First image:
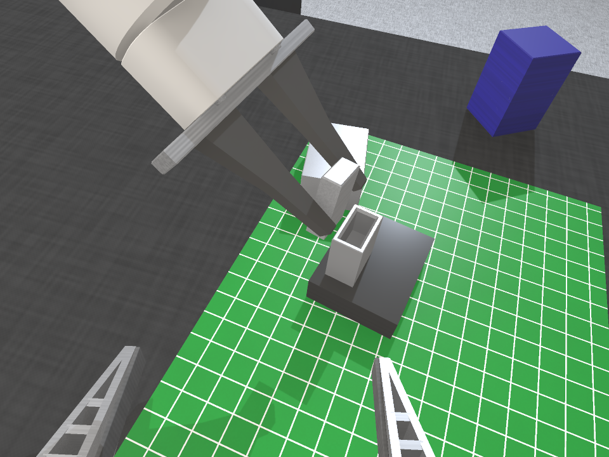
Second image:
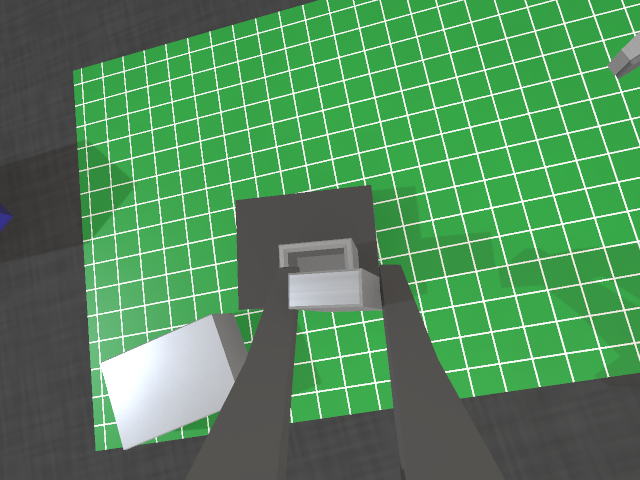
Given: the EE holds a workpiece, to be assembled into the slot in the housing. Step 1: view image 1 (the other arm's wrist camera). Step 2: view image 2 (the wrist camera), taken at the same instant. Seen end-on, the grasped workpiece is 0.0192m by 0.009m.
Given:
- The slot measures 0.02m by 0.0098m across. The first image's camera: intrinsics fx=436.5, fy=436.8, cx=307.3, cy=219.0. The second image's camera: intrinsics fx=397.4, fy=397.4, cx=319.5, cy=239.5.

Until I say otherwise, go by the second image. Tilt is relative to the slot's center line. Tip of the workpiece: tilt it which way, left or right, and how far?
11.1° to the left
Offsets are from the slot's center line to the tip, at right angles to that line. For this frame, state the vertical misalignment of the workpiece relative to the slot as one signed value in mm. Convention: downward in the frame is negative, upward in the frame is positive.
-12 mm
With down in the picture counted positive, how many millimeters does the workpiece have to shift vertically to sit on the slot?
-12 mm
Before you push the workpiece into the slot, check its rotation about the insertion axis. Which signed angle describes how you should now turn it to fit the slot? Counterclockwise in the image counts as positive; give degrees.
+2.0°
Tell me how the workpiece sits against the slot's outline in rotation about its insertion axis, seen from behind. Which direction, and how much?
Clockwise, 2.0 degrees
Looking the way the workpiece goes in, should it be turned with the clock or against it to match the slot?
Against it
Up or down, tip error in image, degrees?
Down 2.1°
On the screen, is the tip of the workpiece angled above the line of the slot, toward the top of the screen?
No
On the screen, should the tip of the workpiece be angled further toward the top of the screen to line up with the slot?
Yes
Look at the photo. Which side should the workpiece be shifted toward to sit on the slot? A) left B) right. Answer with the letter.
A
